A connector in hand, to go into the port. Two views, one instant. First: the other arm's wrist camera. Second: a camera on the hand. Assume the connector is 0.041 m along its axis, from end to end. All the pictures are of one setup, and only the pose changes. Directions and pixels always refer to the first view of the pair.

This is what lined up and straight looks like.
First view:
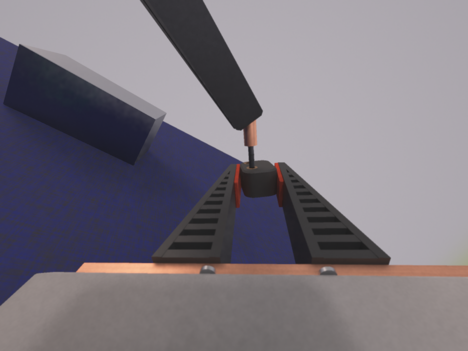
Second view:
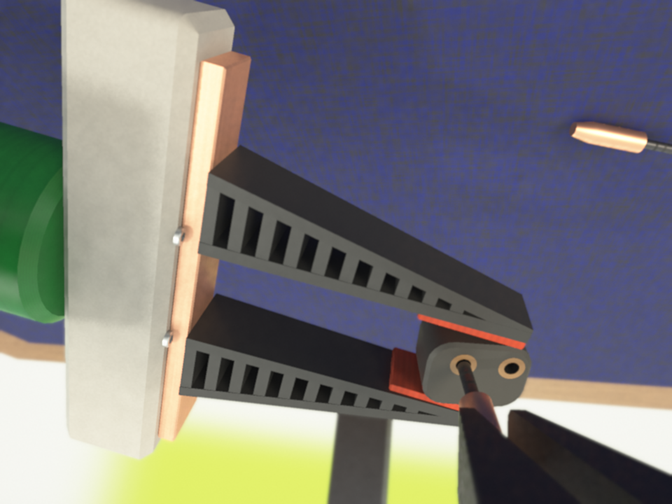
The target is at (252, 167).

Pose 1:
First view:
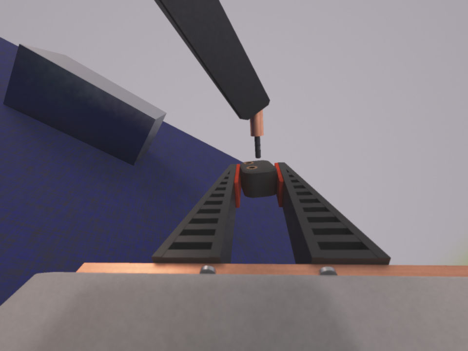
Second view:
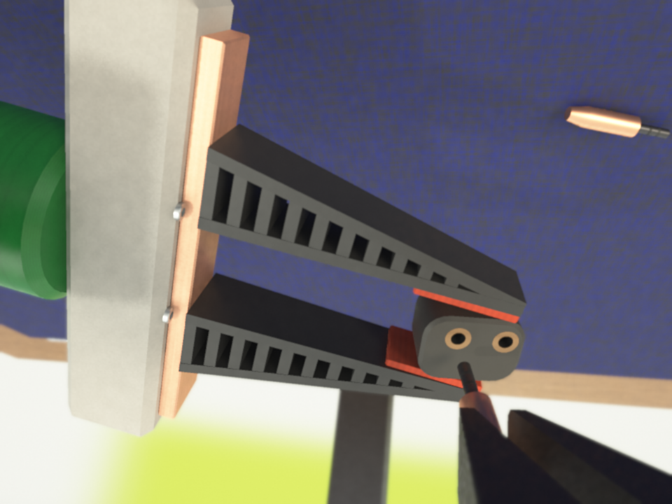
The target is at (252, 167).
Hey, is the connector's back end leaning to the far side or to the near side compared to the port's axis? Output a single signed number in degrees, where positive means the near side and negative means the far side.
0.0
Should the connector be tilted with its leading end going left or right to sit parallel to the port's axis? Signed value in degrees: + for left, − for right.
0.0
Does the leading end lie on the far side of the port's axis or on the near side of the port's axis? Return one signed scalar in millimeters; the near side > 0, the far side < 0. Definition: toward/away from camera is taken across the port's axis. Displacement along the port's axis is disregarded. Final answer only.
-2
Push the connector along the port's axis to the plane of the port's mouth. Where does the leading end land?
(258, 166)

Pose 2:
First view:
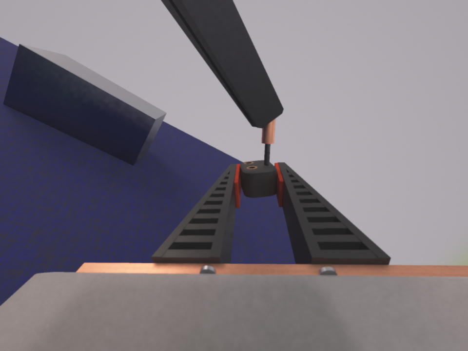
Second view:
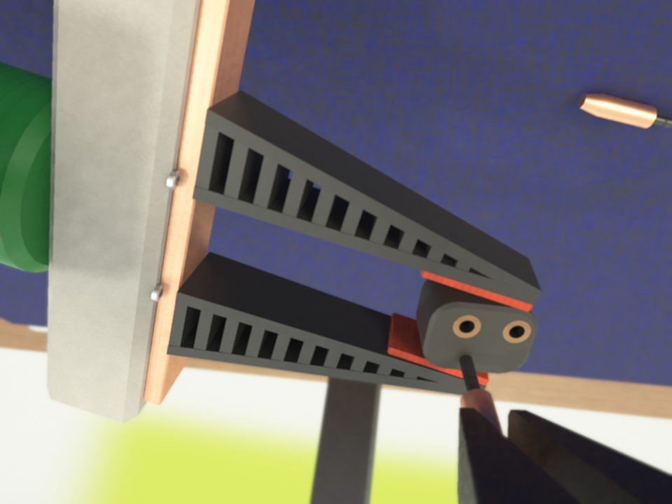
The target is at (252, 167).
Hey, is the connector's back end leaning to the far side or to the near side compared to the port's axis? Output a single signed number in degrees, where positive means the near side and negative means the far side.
-1.2
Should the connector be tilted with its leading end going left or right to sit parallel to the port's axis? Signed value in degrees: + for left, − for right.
-5.0
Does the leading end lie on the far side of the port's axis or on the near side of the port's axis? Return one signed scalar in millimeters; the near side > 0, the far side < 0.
-4
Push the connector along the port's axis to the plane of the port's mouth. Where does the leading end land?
(266, 165)
